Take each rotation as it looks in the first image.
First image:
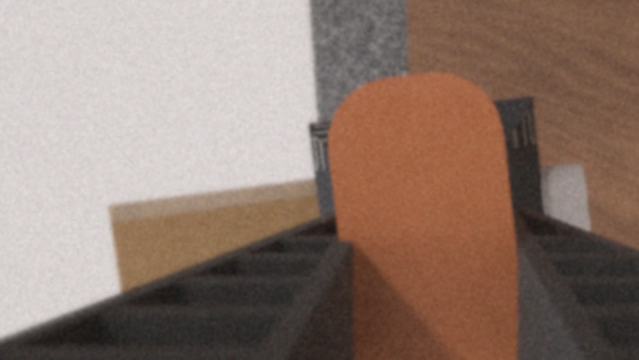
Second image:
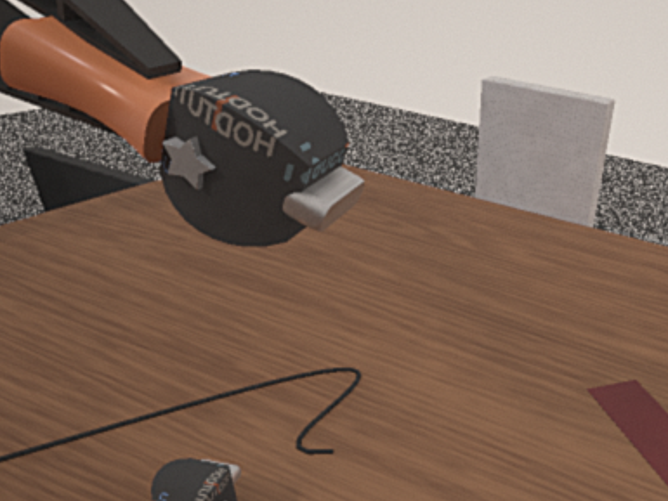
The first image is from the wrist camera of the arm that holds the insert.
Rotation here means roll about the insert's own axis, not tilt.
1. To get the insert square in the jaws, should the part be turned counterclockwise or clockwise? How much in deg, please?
7 degrees clockwise

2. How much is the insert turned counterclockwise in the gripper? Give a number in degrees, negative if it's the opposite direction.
7

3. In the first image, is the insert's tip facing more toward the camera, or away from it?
away
